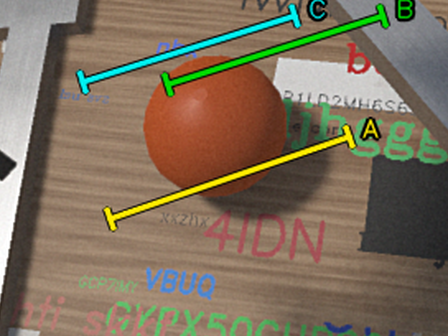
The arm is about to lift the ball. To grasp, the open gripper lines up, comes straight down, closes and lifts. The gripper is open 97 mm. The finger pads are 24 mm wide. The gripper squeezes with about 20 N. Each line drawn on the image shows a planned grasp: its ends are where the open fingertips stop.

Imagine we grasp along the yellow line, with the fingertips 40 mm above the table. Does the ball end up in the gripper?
No
